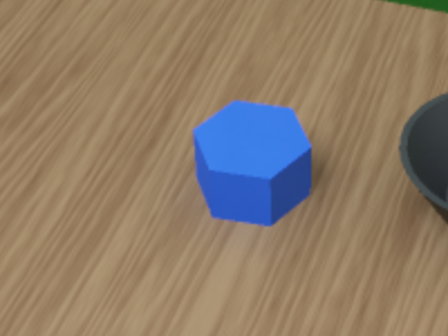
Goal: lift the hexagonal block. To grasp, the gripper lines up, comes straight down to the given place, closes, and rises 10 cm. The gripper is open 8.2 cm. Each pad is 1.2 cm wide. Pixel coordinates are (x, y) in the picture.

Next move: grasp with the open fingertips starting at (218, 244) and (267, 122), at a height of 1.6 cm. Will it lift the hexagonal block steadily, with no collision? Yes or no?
Yes
